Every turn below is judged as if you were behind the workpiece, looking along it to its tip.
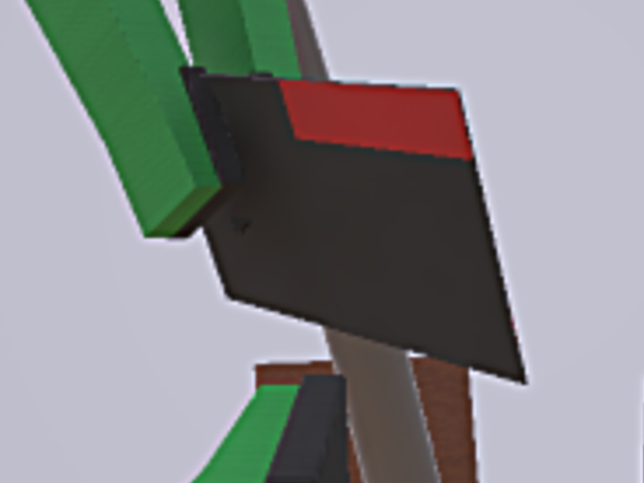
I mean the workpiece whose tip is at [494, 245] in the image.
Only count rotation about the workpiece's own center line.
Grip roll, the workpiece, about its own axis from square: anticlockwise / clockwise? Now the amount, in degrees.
25 degrees clockwise
